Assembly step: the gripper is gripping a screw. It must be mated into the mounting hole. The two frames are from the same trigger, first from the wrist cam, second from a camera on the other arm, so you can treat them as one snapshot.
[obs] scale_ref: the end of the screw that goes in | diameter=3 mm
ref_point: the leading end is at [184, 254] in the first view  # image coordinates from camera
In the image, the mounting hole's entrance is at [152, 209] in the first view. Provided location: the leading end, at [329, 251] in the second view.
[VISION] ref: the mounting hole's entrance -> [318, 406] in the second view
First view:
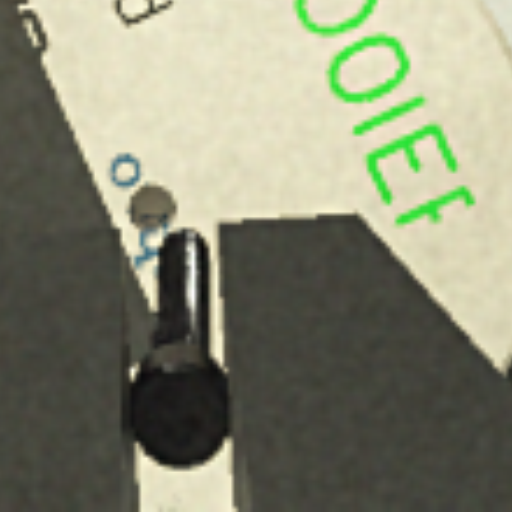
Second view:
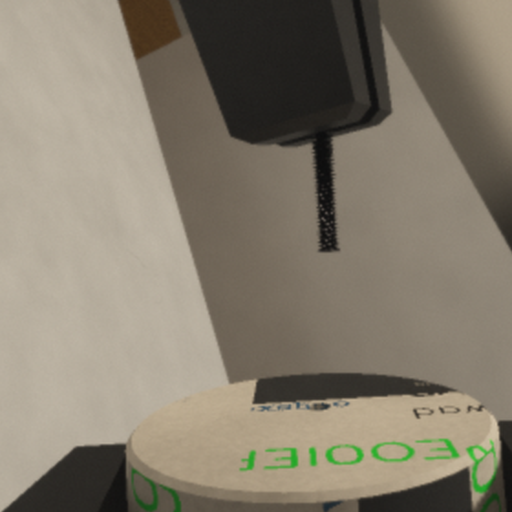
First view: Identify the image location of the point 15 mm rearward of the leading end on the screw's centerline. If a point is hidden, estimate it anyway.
[181, 364]
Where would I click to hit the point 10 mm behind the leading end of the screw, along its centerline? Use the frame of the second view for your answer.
[324, 171]
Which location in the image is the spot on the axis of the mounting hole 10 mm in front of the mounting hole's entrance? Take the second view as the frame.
[312, 325]
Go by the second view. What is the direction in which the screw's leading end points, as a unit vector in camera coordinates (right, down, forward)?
[0.05, 0.99, -0.15]
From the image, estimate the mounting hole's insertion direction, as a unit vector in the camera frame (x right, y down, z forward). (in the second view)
[0.07, 0.99, -0.11]
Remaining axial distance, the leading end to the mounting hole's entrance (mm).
19 mm
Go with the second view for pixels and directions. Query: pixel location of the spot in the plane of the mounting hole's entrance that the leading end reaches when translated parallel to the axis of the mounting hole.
[340, 412]
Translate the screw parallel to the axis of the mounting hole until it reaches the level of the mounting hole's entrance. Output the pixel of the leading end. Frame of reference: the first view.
[175, 152]
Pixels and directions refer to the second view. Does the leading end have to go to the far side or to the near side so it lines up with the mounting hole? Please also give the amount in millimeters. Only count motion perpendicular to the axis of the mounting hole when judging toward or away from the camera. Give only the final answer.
3 mm to the far side
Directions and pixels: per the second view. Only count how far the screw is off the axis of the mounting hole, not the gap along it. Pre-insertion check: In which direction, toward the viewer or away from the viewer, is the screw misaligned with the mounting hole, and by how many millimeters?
Toward the viewer, 3 mm
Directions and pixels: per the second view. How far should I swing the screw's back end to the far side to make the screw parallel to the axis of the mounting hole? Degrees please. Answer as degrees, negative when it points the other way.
-2
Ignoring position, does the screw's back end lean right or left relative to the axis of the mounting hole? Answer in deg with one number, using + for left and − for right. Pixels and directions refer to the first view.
2
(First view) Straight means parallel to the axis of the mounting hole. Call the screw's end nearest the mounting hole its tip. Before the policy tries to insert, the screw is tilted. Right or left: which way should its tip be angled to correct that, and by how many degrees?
Left, 2 degrees
